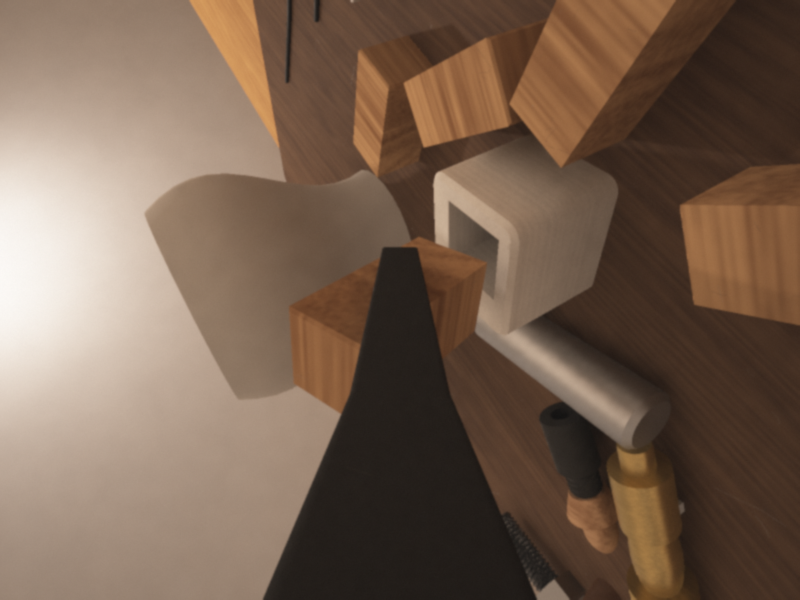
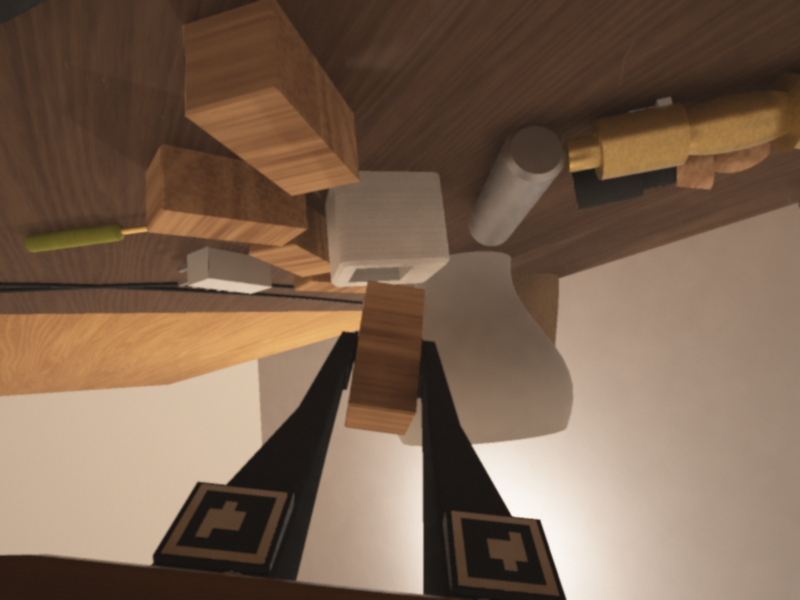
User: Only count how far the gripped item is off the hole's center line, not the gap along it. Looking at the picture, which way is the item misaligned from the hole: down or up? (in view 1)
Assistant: Down
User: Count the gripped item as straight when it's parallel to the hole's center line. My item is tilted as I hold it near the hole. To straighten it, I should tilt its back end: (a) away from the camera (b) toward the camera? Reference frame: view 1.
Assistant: a
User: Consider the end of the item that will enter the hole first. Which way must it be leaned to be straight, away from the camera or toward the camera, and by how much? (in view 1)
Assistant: Toward the camera, 26°
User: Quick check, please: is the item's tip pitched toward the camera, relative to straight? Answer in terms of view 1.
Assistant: No
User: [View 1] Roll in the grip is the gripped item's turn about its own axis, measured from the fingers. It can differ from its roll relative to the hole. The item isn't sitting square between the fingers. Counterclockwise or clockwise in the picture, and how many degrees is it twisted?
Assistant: Clockwise, 5°
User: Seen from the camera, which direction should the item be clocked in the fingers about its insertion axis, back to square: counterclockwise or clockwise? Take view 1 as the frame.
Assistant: counterclockwise
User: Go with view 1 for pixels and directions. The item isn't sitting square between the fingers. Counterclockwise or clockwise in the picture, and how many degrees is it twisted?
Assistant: Clockwise, 5°
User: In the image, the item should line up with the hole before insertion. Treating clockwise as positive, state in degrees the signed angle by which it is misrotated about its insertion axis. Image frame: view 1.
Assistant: -5°
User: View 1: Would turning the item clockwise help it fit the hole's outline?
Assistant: Yes.
